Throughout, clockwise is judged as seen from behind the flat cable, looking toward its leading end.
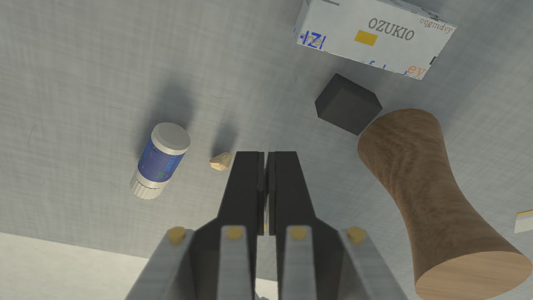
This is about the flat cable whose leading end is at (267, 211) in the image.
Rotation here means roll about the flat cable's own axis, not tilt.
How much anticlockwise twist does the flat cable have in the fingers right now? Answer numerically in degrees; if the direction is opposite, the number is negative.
-5.1
